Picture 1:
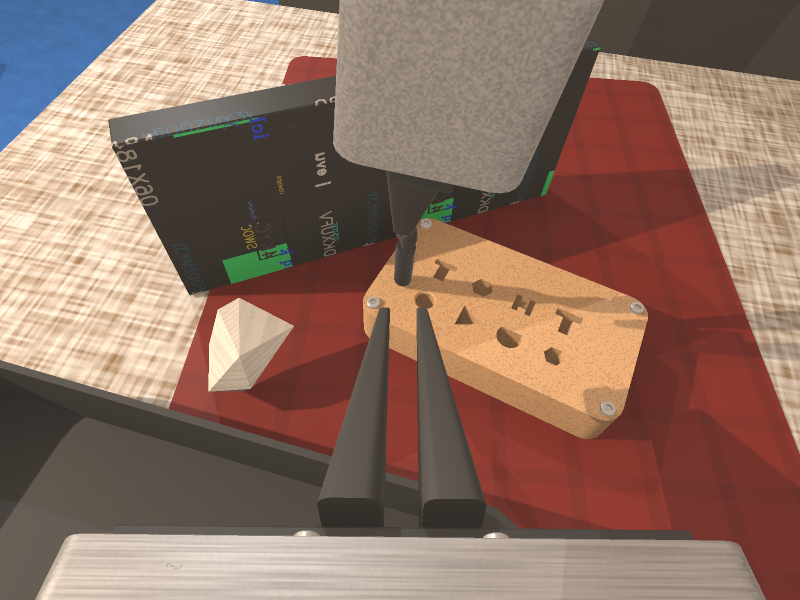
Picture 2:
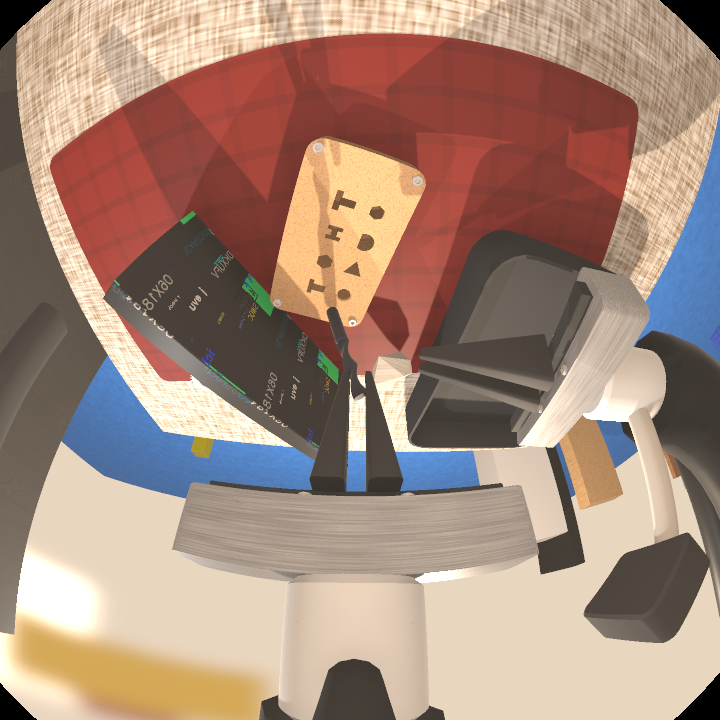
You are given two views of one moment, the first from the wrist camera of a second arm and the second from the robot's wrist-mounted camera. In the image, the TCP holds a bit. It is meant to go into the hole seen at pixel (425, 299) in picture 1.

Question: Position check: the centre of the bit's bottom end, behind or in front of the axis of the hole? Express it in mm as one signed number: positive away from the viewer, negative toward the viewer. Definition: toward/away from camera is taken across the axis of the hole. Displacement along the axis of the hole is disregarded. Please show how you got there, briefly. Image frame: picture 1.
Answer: Picture 1: leading end at (402, 278), hole at (425, 299)
Picture 2: leading end at (331, 311), hole at (343, 295)
Let g be the gap along the axis, d the offset away from picture 1's camera, and s the offset to the right in picture 1
s ≈ -10.7 mm
In picture 1 it looks 7.6 mm out along the axis: 0.58 g + 0.82 d + 0.04 s = 7.6
In picture 2 it looks -6.8 mm across the axis (right is positive): -0.99 d - 0.12 s = -6.8
Solving: g = 2.3 mm, d = 8.2 mm
So: 8.2

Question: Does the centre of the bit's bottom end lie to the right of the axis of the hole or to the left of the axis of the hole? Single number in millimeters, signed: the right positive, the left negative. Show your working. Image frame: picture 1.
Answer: Leading end at (402, 278), hole at (425, 299)
Gap along the axis ≈ 2.3 mm
Pushed straight in, it lands at (402, 282)
Its miss has a component of 24.8 px to the left
Scale that way ≈ 2.32 px/mm
Offset = 24.8 / 2.32 = 10.7 mm
So: -10.7

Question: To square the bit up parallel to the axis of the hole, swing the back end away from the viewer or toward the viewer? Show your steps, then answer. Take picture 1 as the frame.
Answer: If it were straight, the bit would be seen about 37° from end-on
It's seen about 22° from end-on
Its back end leans 37 - 22 = 15° toward the viewer, so its leading end points away from the viewer
So: away

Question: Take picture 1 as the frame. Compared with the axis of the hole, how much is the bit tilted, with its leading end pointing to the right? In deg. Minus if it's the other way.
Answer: -1
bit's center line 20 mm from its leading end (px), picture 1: (404, 259)
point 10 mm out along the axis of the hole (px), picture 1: (427, 286)
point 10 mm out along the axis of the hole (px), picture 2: (342, 304)
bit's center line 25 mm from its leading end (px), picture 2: (339, 335)
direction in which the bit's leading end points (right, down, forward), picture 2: [-0.25, -0.70, 0.67]
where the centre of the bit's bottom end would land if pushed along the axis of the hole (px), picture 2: (332, 309)

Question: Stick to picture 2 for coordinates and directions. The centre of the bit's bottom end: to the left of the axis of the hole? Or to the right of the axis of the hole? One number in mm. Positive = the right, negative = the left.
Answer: -6.4

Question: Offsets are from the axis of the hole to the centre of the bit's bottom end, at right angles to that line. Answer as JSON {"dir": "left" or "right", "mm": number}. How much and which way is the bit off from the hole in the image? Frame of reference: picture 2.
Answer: {"dir": "left", "mm": 6.4}

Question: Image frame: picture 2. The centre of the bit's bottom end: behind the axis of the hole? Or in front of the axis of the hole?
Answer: behind
